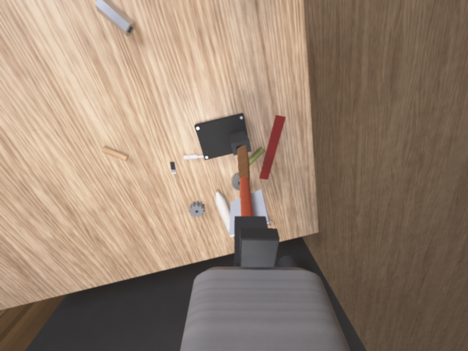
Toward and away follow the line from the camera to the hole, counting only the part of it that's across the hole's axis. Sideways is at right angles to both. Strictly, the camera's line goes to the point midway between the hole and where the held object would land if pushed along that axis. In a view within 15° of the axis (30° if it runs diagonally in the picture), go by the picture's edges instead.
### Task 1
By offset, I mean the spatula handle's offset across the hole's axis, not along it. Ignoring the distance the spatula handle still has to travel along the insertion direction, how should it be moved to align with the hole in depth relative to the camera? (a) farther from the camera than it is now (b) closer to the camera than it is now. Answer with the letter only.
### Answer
a
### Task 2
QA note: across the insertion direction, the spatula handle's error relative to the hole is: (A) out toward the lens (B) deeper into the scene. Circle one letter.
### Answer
A
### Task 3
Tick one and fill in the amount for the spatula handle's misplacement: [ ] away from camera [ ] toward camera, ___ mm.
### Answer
Toward camera, 8.8 mm
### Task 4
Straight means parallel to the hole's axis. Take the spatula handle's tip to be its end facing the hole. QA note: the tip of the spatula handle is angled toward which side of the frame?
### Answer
Right
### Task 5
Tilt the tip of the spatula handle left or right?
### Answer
Left
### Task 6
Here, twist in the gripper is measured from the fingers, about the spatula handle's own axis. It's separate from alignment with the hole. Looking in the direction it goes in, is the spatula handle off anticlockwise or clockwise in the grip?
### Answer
anticlockwise
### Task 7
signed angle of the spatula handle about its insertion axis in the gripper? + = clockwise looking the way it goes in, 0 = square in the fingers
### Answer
-27°
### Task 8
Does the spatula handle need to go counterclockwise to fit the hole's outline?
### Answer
No
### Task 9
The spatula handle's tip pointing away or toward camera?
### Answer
toward
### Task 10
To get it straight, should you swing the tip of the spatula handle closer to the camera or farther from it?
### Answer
farther
